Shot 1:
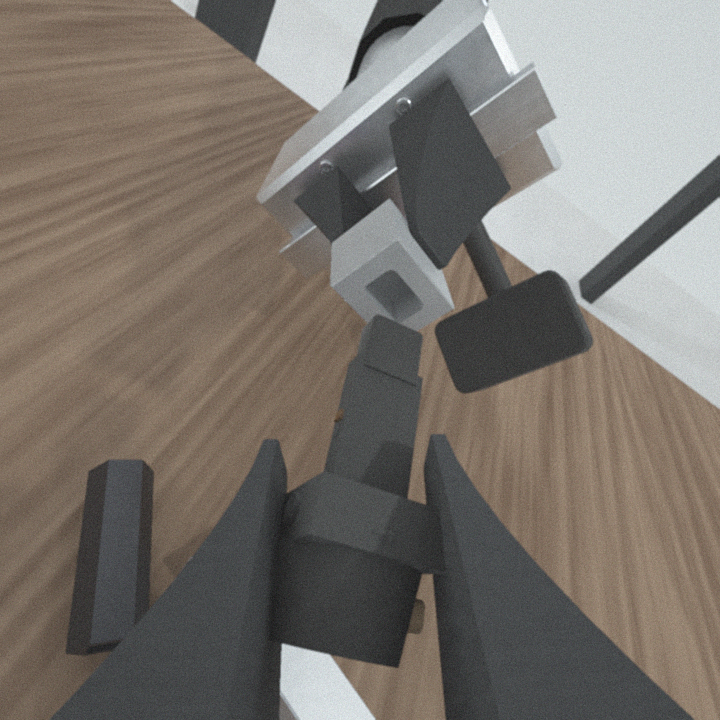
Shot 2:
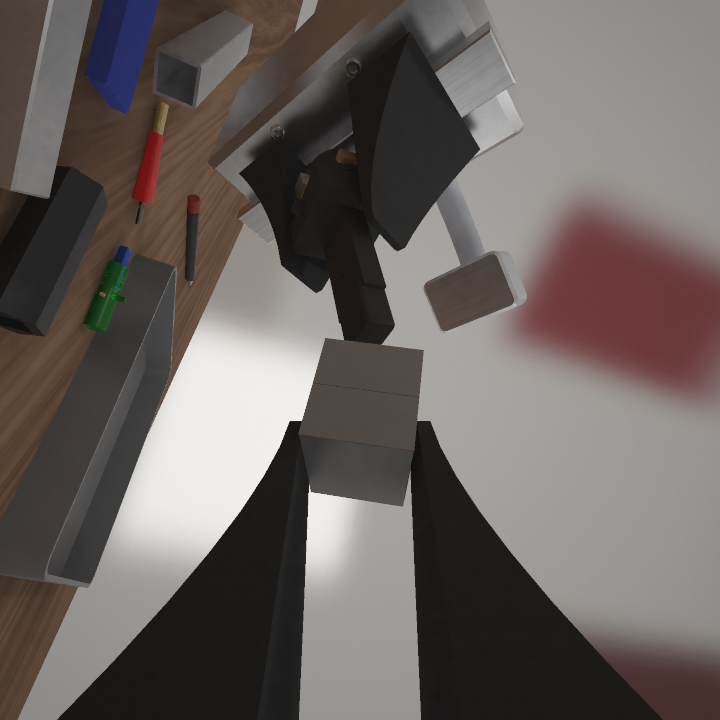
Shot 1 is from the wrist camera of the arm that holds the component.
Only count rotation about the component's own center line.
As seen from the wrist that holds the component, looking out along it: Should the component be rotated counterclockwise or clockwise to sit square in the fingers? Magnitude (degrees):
25° counterclockwise
